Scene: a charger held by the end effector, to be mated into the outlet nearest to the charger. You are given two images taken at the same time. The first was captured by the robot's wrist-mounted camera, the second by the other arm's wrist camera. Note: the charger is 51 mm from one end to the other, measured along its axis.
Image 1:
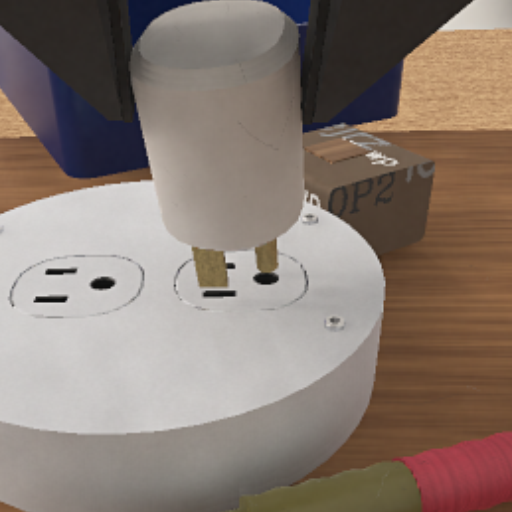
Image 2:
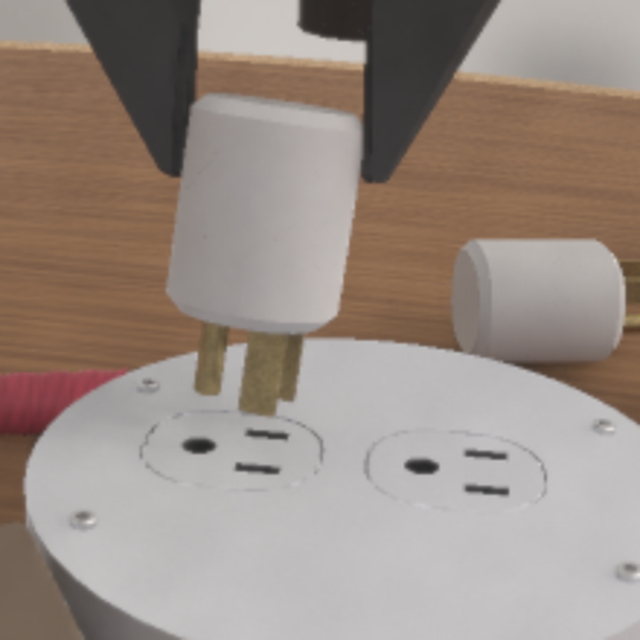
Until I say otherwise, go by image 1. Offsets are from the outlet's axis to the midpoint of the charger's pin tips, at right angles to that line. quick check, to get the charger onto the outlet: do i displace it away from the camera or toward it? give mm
away from the camera, 6 mm
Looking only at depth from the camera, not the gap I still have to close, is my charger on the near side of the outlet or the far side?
It's on the near side.
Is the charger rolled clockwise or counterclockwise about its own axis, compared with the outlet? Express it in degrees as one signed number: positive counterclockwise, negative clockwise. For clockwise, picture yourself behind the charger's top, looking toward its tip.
-10
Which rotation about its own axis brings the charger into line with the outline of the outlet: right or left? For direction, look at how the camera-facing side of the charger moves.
right
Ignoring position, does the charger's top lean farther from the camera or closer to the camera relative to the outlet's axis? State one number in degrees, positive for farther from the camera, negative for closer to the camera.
-12
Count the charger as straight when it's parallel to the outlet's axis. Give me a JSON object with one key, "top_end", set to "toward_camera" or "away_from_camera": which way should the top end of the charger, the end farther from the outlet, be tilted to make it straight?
{"top_end": "away_from_camera"}
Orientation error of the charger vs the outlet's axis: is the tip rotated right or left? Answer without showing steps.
right
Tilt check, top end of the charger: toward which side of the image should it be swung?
Right
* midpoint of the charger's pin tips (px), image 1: (241, 266)
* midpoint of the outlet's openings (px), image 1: (240, 279)
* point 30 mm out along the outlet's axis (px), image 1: (238, 152)
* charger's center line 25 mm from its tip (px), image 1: (229, 169)
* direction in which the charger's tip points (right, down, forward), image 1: [0.12, 0.65, 0.75]
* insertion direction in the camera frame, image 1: [0.04, 0.79, 0.61]
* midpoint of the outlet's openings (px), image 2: (232, 448)
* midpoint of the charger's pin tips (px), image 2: (238, 400)
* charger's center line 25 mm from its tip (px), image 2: (259, 258)
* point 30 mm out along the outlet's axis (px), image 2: (237, 284)
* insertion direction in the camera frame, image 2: [-0.03, 0.89, 0.46]
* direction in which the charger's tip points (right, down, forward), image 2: [-0.14, 0.95, 0.28]
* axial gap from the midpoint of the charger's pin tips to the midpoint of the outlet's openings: 0.006 m
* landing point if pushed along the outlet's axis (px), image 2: (237, 433)
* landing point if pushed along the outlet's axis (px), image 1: (241, 292)
